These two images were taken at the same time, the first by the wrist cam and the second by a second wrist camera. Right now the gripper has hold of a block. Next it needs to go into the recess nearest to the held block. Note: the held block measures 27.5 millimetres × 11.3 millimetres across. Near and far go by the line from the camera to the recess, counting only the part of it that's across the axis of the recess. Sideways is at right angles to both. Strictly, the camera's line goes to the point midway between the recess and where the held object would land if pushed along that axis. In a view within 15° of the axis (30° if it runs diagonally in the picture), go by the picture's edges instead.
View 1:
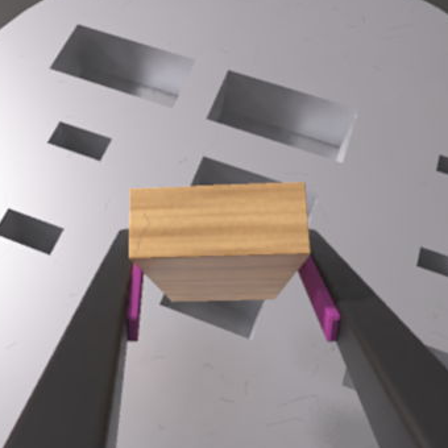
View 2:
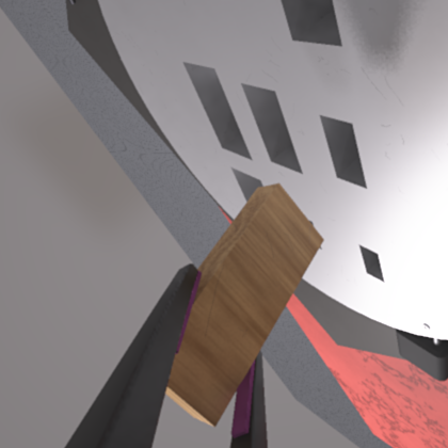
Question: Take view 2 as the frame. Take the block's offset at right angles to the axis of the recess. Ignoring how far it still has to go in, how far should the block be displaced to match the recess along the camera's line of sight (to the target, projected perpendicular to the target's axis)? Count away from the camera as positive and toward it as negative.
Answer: +6 mm
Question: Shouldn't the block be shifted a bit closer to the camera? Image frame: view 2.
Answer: No
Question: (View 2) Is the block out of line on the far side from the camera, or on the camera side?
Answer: On the camera side, 6 mm.
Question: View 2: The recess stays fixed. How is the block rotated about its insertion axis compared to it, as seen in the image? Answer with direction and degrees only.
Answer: counterclockwise 21 degrees
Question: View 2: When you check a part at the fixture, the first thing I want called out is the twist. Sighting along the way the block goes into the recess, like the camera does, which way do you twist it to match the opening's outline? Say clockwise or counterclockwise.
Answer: clockwise
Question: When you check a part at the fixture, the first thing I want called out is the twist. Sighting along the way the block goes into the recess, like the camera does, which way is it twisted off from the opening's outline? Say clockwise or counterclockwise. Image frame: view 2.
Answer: counterclockwise
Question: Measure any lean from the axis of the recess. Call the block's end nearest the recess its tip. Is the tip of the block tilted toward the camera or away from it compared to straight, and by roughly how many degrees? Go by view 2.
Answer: Away from the camera, 10°
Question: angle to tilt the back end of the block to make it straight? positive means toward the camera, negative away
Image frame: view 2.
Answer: -10°
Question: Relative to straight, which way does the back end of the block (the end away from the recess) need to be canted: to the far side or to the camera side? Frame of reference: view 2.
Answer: Far side
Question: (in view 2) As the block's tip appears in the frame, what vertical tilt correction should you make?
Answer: Tip tilted down
